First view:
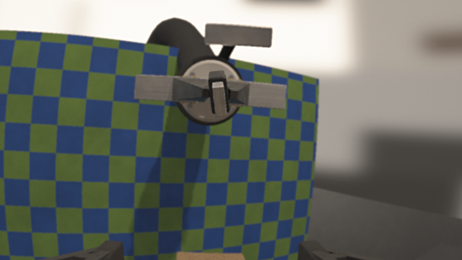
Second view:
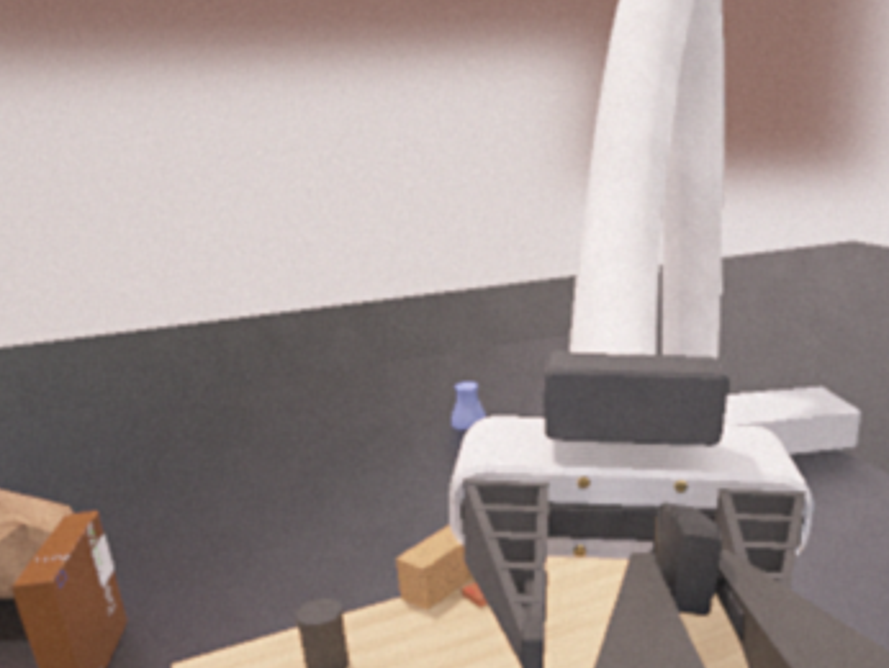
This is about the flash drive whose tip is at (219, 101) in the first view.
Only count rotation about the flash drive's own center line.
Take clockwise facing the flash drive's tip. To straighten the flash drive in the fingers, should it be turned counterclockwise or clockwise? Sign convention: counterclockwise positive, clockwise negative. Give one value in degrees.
-11
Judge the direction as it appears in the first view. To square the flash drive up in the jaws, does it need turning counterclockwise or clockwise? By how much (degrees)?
Clockwise, 11°
